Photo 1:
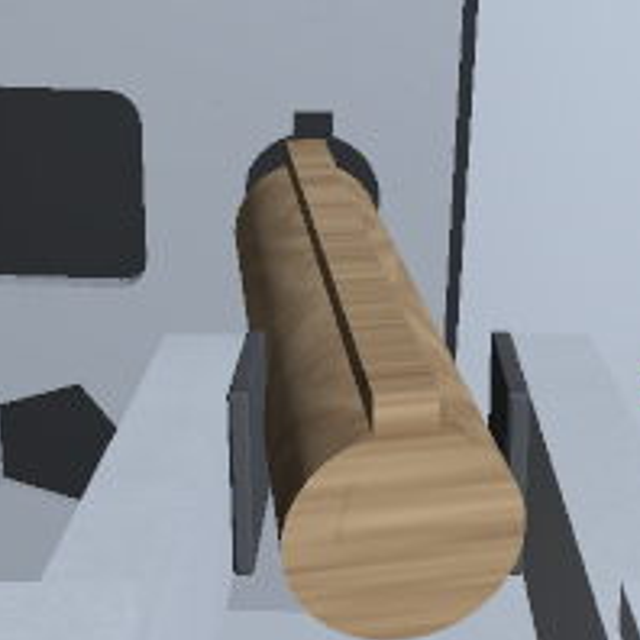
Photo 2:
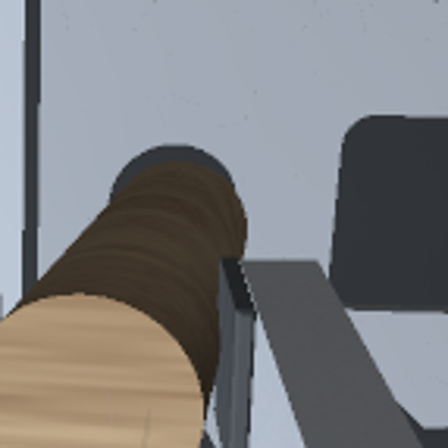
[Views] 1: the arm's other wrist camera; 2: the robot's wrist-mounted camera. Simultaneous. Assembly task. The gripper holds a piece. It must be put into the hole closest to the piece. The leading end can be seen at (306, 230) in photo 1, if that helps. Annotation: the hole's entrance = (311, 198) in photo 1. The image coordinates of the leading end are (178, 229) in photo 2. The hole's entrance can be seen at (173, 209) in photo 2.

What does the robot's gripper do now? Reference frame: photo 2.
Tilt the piece's back end 10.1° right, pivoting on its leading end. Then push it straight in.
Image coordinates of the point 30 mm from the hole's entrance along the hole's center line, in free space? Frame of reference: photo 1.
(301, 252)
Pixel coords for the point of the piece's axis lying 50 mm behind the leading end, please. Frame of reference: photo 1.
(345, 351)
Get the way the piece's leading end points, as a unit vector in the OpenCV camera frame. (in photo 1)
[-0.17, -0.33, 0.93]
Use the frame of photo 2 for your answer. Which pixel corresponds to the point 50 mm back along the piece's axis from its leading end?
(141, 299)
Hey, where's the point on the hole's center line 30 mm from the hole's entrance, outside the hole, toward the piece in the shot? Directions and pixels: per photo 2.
(183, 242)
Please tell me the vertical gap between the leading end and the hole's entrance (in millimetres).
18.8 mm
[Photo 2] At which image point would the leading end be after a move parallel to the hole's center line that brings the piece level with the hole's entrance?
(172, 209)
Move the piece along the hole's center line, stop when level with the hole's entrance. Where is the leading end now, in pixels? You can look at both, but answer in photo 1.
(312, 198)
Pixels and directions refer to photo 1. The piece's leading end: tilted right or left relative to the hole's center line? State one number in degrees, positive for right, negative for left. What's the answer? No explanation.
-10.0
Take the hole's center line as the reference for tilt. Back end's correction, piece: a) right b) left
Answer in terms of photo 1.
b
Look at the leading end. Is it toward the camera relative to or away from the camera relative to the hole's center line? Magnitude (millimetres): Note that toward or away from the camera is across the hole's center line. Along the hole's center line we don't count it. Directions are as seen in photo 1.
Toward, 0.1 mm
